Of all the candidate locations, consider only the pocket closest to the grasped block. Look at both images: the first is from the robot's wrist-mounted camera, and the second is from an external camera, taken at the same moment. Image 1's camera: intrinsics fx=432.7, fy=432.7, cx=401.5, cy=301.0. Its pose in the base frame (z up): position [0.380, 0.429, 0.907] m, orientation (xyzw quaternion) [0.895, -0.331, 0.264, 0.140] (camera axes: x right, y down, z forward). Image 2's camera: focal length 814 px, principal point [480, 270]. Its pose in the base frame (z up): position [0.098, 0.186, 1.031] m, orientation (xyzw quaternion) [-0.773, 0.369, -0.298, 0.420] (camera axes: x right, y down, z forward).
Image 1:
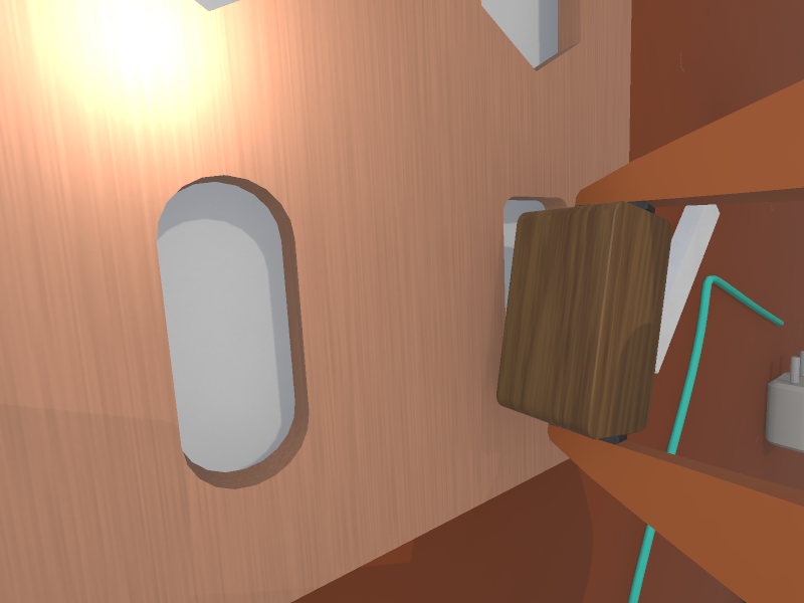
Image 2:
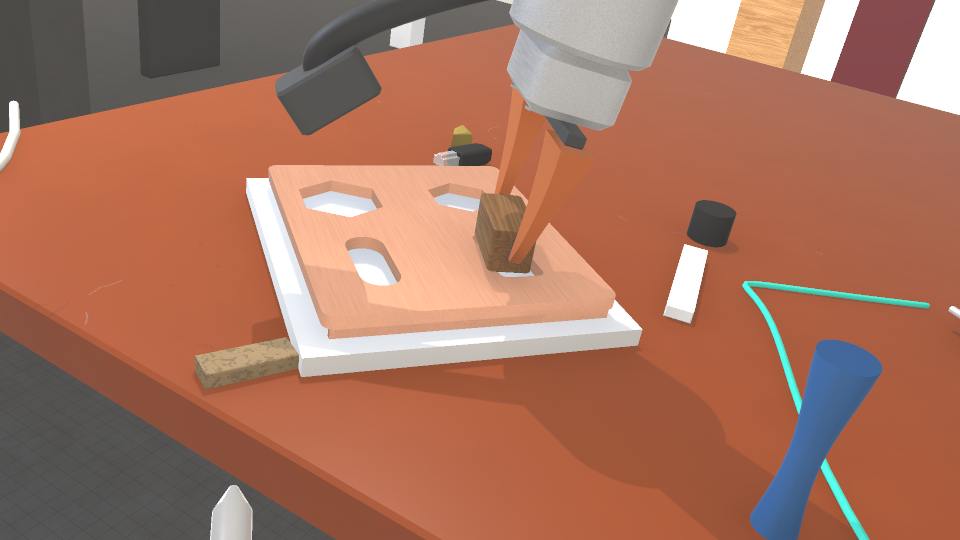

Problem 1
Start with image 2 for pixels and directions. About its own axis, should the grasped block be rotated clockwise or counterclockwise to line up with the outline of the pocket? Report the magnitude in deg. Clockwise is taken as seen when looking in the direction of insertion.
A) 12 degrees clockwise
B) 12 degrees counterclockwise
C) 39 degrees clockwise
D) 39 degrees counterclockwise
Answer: B
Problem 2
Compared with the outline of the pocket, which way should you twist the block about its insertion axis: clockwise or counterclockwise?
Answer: Twist it counterclockwise.
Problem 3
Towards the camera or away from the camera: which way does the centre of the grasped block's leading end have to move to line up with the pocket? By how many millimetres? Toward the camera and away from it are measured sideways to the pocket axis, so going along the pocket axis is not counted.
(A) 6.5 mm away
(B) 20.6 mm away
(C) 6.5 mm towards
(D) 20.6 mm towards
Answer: A
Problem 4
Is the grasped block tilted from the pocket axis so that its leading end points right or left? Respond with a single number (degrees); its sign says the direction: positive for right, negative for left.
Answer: 0
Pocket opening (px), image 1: [538, 291]
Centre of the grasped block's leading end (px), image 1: [537, 312]
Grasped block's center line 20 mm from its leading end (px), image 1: [618, 321]
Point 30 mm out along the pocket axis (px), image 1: [662, 299]
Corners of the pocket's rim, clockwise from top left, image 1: [502, 195], [568, 197], [568, 371], [507, 391]
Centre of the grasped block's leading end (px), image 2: [501, 251]
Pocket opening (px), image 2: [506, 254]
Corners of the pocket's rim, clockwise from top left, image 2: [470, 235], [511, 233], [546, 275], [502, 277]
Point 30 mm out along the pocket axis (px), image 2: [516, 203]
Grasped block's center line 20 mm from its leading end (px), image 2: [507, 217]
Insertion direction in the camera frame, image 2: [-0.15, 0.87, 0.47]
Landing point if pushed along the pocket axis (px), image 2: [500, 258]
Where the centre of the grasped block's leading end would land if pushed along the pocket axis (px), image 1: [523, 310]
